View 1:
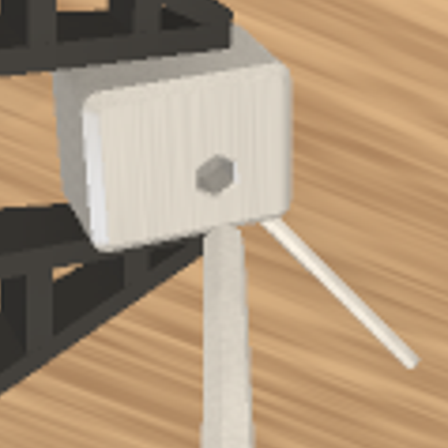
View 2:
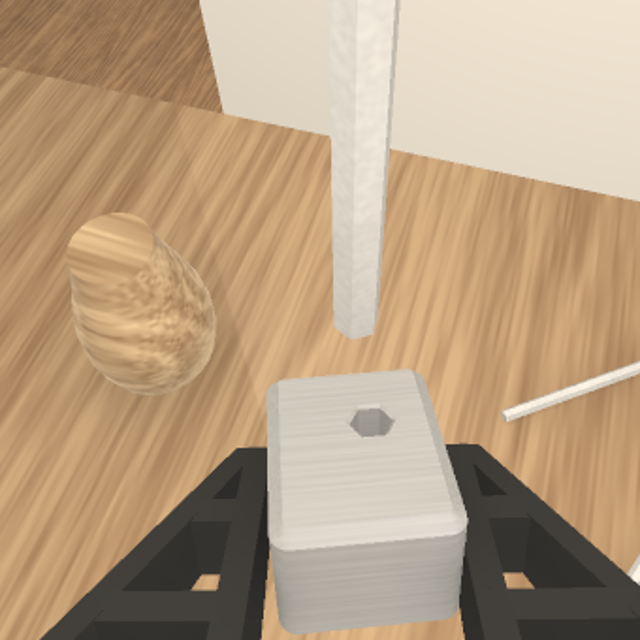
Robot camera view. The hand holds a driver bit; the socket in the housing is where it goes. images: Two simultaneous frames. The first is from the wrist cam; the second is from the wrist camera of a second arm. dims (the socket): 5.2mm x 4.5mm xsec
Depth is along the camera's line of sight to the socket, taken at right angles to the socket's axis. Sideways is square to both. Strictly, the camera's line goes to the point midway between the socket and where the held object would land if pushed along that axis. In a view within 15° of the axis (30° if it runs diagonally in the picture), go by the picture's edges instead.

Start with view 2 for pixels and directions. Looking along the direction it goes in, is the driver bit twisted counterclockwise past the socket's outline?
Yes.
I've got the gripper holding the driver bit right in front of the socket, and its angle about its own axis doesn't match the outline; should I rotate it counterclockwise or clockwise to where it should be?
Rotate it 11° clockwise.
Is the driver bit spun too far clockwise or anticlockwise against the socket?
anticlockwise
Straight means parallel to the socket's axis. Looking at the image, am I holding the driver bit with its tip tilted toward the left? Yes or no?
Yes
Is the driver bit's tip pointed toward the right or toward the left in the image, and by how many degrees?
Toward the left, 2°
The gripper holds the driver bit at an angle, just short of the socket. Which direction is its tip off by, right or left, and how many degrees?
Left, 2 degrees
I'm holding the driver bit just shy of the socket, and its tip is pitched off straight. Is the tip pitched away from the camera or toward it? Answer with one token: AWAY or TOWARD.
AWAY
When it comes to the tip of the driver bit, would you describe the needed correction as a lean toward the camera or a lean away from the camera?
Toward
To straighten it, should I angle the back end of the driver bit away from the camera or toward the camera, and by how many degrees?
Away from the camera, 20 degrees
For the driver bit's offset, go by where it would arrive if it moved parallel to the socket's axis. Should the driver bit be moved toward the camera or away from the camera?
away from the camera
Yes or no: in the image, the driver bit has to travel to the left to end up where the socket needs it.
No
